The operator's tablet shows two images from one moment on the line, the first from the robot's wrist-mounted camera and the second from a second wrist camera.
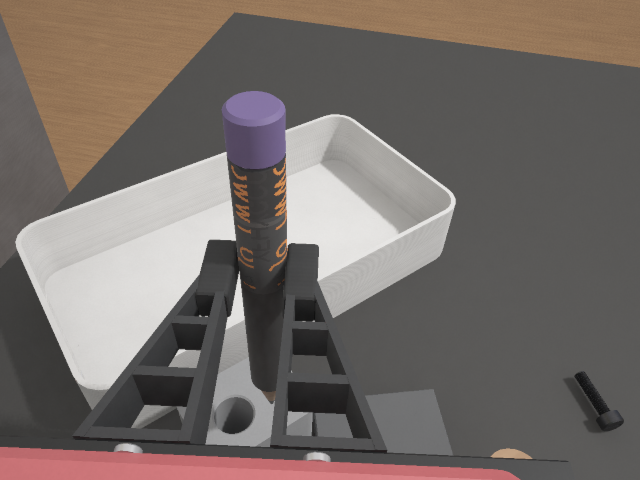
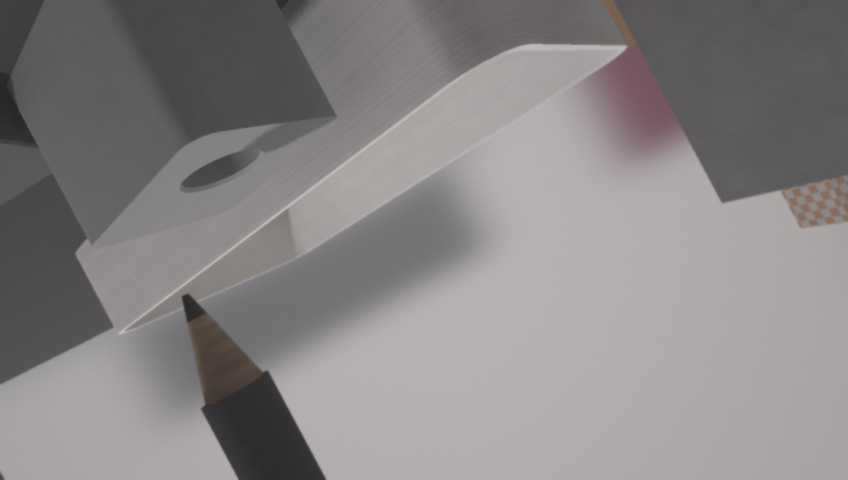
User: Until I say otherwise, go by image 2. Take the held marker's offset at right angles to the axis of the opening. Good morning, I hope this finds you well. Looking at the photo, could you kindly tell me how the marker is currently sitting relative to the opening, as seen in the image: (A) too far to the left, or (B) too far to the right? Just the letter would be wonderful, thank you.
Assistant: A
